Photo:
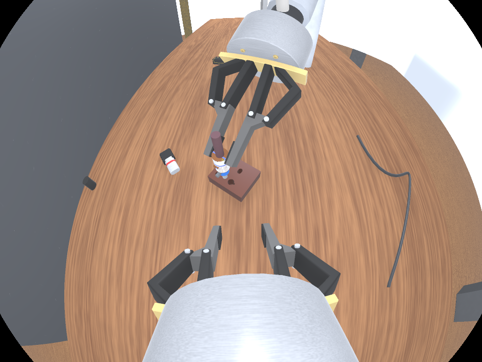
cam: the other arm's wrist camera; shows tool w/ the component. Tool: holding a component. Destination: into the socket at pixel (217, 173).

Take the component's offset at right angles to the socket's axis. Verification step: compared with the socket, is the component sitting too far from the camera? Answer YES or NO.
NO

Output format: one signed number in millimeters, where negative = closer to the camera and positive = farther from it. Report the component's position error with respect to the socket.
-7.5

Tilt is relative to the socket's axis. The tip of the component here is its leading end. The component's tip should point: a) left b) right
a

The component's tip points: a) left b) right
b

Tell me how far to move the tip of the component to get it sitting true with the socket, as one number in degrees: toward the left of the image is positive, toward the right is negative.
1.6°

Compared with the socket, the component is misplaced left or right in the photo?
Right

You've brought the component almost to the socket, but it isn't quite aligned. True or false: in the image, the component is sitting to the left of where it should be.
False

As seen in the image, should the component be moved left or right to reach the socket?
Left
